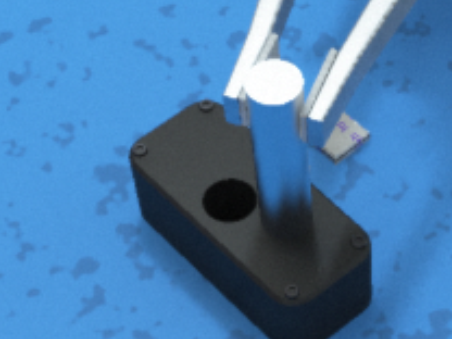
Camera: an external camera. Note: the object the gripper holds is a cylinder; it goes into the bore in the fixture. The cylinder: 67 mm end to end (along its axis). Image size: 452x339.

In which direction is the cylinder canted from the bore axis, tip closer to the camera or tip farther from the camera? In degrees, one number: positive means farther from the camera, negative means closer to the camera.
0
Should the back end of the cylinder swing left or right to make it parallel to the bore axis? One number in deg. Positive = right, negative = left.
0
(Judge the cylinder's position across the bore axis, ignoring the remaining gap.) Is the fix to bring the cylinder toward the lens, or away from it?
Away from the lens, 11.2 mm.
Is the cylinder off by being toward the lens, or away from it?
Toward the lens, 11.2 mm.
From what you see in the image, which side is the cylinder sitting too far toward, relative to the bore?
The right
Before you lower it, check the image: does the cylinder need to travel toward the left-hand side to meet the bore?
Yes
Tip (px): (286, 217)
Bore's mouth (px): (229, 200)
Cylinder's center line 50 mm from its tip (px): (277, 119)
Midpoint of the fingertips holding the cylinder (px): (273, 121)
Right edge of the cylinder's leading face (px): (312, 214)
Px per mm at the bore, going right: 3.1
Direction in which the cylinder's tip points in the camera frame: [-0.03, 0.55, 0.83]
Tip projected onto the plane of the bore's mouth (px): (287, 221)
